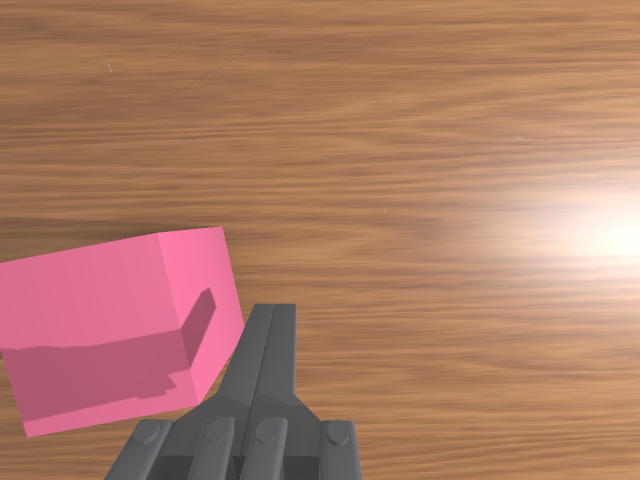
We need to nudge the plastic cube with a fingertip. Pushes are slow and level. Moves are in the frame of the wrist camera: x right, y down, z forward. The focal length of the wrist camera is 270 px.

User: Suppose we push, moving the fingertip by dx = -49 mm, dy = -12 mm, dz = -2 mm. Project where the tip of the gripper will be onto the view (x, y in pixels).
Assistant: [142, 282]

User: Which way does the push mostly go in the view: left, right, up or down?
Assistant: left

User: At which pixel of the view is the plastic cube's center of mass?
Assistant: [146, 308]

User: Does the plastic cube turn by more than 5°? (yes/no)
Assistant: yes
